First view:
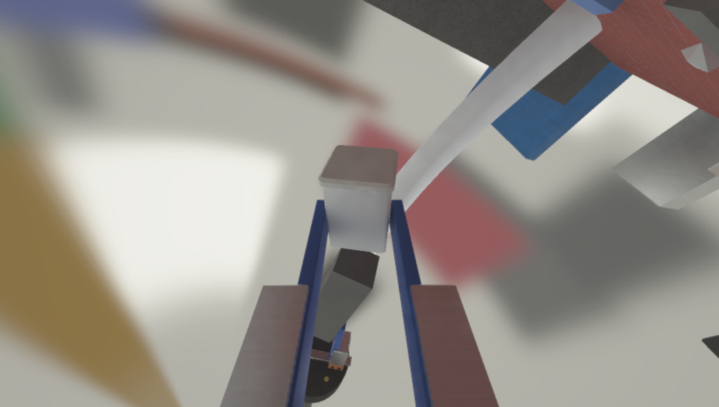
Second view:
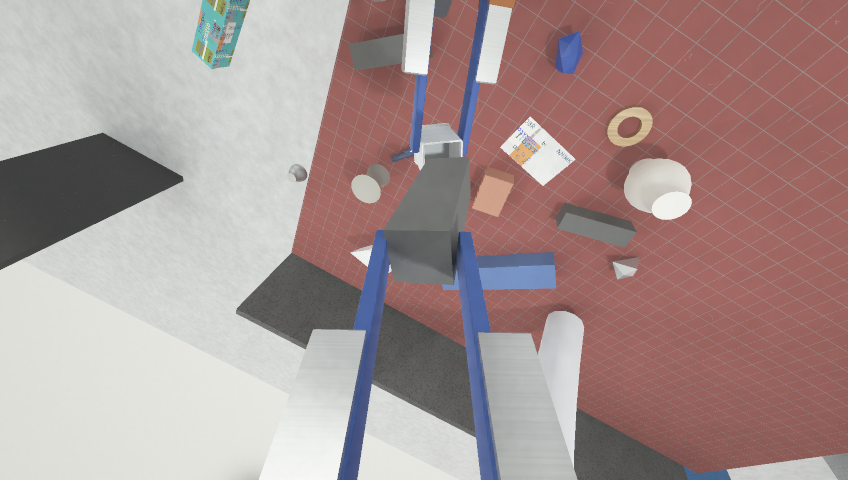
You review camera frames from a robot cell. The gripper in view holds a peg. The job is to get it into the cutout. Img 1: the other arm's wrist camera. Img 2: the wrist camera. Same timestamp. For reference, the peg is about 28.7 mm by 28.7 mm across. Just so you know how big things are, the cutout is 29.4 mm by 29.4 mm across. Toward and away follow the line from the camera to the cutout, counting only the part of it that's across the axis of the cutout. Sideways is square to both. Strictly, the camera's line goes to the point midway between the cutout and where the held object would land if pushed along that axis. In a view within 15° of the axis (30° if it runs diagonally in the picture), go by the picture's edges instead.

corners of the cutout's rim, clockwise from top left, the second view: (424, 145), (461, 141), (460, 176), (425, 180)
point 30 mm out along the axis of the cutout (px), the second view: (452, 176)
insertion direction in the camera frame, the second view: [-0.17, -0.57, 0.80]
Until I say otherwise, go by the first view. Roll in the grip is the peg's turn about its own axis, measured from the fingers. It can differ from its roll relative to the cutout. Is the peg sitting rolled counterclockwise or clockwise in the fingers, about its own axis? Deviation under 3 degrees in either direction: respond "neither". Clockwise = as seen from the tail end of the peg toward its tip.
counterclockwise
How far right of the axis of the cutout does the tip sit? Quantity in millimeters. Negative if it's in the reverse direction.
-3
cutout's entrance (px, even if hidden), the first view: (361, 230)
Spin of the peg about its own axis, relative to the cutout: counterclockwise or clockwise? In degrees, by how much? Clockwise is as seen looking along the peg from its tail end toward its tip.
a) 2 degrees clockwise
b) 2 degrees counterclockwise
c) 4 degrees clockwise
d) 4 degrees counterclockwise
d
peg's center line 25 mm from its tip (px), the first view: (345, 281)
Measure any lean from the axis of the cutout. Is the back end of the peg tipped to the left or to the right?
left
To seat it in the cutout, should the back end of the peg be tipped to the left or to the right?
right
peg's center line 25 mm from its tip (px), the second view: (444, 192)
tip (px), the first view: (357, 263)
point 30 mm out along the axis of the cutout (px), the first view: (361, 260)
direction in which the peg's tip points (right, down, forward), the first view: [0.36, -0.70, -0.61]
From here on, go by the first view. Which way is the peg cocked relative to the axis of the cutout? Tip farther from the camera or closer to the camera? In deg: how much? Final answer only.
1 degree closer
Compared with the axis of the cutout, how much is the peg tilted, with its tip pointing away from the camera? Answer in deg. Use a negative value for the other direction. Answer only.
-1
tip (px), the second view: (449, 177)
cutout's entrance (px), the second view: (443, 161)
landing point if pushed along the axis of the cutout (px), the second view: (439, 161)
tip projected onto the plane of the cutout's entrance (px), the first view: (357, 230)
